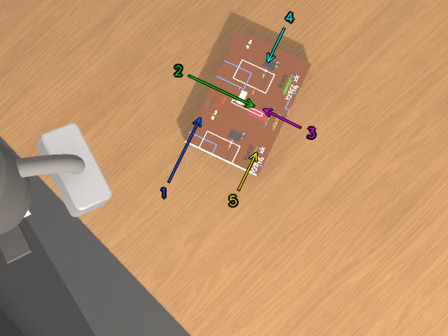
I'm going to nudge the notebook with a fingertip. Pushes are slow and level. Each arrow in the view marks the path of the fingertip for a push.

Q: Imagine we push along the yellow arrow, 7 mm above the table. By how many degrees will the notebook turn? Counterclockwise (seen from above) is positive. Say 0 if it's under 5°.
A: 8
